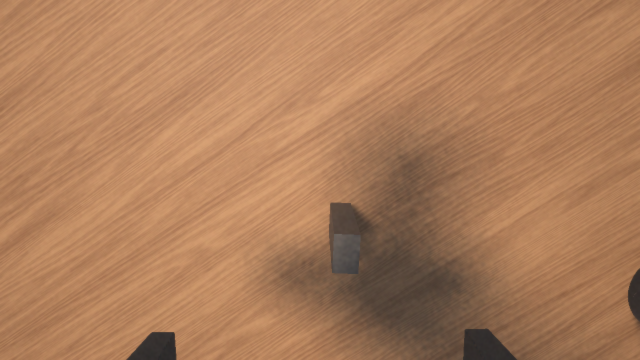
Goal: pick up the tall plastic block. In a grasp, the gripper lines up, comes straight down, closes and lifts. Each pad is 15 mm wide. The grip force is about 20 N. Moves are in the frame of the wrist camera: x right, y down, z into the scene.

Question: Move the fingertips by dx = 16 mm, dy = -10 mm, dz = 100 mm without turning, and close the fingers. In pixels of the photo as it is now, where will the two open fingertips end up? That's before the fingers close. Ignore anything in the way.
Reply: (271, 258) and (432, 256)

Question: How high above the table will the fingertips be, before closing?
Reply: 73 mm

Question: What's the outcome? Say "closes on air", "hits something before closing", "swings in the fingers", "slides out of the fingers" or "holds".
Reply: closes on air
